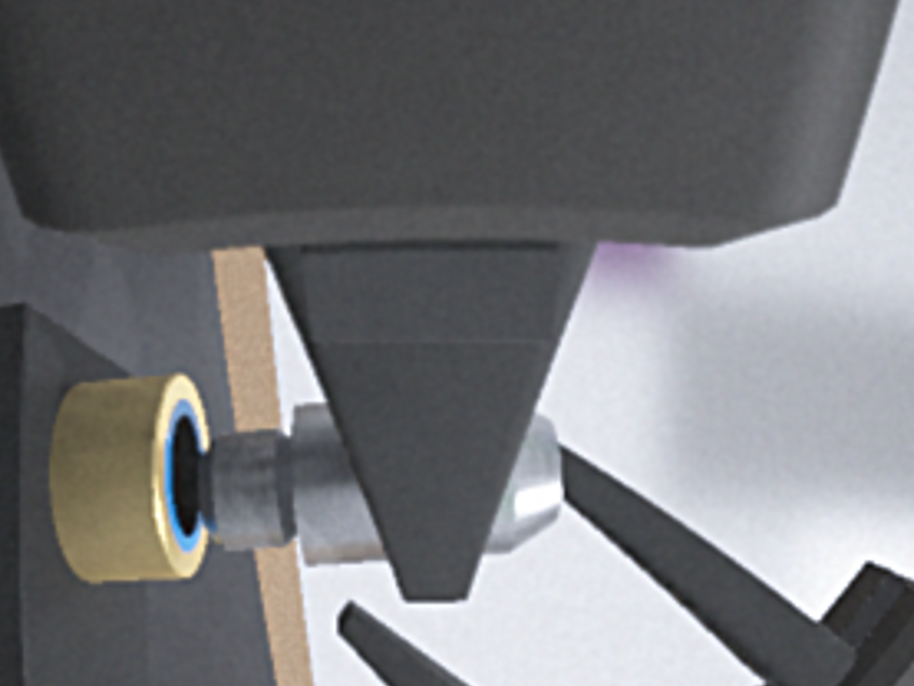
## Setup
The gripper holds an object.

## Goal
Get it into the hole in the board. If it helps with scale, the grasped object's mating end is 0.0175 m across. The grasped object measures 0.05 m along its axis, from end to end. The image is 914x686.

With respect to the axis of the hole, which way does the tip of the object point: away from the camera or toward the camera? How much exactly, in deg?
toward, 2 degrees

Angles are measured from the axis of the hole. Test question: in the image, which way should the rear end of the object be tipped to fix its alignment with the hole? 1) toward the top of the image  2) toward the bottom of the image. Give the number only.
2

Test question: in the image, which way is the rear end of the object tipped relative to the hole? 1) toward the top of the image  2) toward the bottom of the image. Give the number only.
1

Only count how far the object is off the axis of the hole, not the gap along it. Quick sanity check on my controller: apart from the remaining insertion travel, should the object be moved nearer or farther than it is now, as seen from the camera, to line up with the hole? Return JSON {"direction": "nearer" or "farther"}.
{"direction": "nearer"}

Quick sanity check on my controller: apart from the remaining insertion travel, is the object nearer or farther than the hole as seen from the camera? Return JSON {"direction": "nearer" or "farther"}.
{"direction": "farther"}
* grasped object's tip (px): [207, 494]
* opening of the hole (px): [186, 475]
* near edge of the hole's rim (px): [169, 475]
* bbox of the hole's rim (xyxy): [169, 413, 202, 537]
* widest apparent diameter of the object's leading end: 82 px
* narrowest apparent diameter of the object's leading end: 17 px
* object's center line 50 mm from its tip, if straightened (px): [551, 488]
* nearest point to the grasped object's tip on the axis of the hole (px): [201, 474]
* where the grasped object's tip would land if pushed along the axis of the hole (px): [192, 494]
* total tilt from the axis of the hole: 4 degrees
